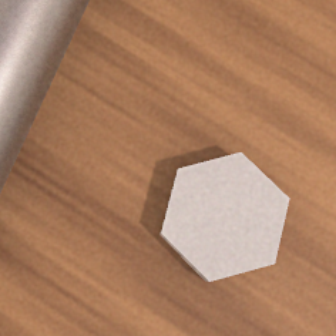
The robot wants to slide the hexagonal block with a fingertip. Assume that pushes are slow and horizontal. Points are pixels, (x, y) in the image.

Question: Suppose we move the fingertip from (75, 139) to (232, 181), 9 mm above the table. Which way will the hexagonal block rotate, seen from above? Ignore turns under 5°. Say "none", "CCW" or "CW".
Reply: CW
